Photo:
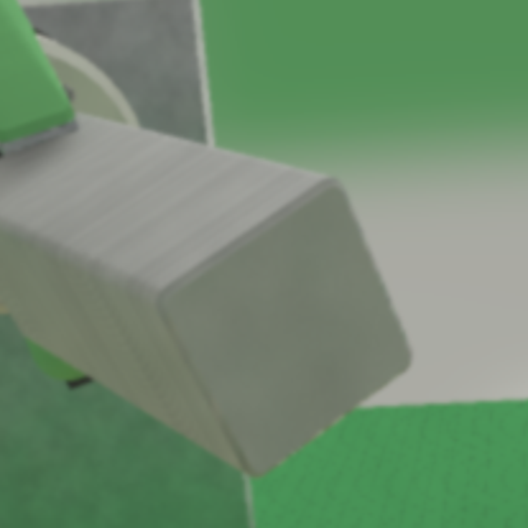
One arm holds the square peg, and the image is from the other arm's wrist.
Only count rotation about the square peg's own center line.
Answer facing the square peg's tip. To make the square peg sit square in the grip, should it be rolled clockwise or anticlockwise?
clockwise
